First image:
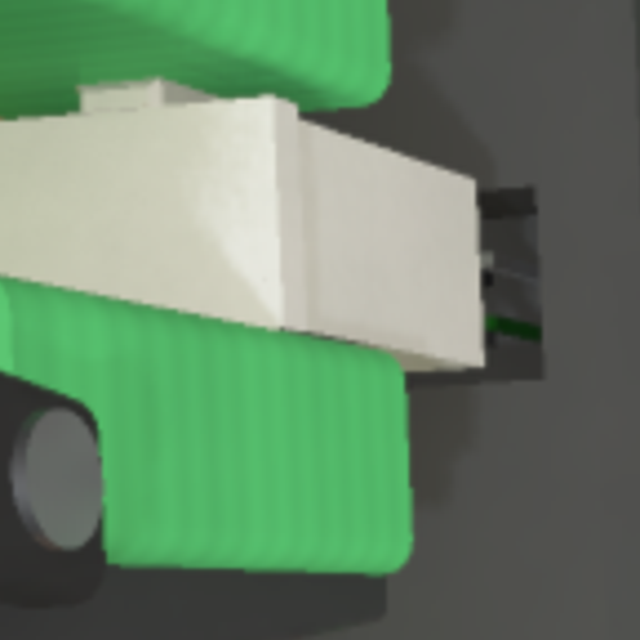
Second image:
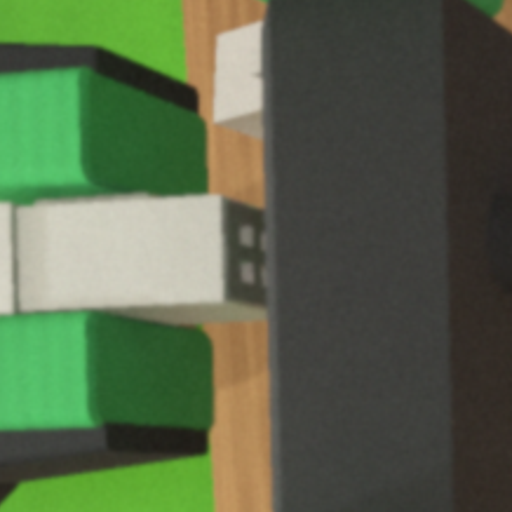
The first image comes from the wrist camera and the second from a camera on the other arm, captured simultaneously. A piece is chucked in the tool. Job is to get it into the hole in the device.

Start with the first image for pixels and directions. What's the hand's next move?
It's lined up and straight, so guide it straight in.

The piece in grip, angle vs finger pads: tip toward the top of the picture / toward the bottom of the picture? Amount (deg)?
0 degrees
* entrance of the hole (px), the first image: (416, 291)
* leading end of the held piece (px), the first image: (362, 283)
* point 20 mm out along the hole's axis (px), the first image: (205, 238)
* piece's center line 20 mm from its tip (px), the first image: (130, 227)
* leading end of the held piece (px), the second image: (267, 259)
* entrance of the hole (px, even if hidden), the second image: (325, 253)
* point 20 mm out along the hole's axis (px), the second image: (109, 264)
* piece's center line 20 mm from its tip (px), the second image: (55, 270)
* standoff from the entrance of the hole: 5.4 mm
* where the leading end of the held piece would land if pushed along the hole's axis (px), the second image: (327, 256)
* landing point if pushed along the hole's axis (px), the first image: (413, 296)

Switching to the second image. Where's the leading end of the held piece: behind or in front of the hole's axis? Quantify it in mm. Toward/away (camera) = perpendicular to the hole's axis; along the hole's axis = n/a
behind, 0.1 mm

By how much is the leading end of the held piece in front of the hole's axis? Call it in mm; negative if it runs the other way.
-0.1
